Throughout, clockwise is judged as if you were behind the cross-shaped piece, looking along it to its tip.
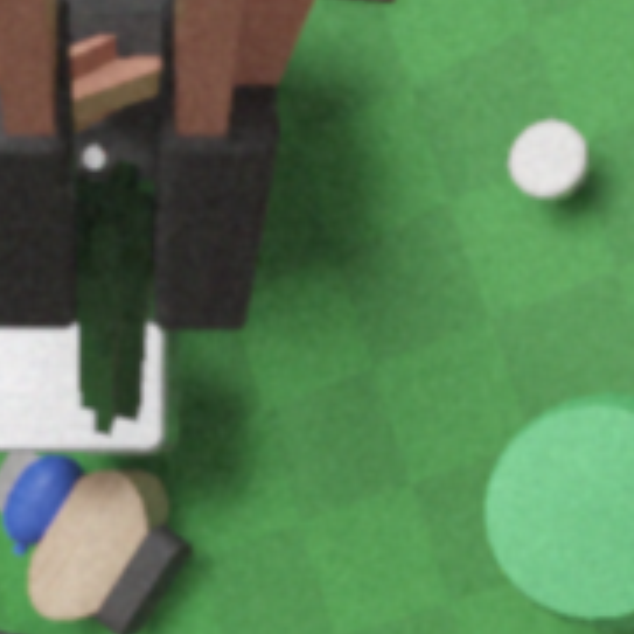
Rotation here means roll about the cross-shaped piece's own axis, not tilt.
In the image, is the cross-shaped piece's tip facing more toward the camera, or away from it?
away
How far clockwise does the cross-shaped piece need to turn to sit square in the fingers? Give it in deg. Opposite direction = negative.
-16
